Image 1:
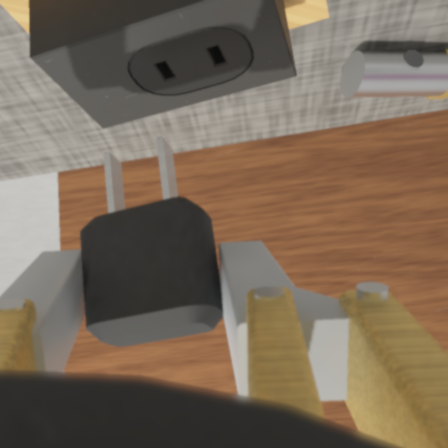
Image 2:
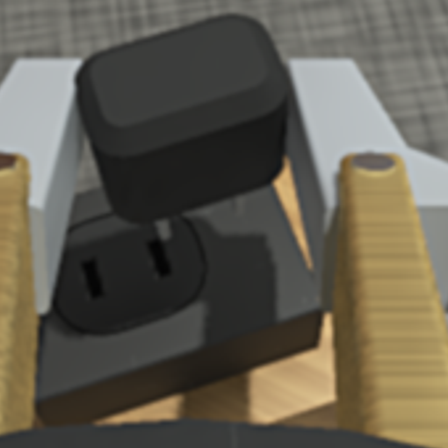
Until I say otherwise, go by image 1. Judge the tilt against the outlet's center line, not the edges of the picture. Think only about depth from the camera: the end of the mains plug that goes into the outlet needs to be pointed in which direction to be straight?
Toward the camera
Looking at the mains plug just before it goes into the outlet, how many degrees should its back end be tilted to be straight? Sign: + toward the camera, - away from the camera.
-1.6°
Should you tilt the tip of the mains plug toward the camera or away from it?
toward
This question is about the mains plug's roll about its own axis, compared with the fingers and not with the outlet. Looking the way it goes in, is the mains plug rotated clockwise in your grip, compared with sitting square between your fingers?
No
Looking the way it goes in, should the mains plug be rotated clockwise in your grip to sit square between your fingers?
Yes
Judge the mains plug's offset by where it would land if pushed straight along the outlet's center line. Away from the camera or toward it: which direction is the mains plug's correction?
Toward the camera.
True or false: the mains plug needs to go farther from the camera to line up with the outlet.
False
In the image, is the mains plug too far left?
Yes
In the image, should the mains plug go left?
No
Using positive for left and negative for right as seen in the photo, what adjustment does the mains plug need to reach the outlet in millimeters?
-14 mm
